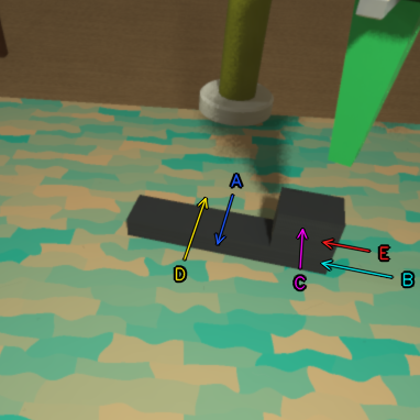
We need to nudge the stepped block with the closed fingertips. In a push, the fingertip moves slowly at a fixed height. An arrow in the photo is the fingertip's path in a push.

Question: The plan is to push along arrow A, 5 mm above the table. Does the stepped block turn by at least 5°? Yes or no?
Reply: Yes
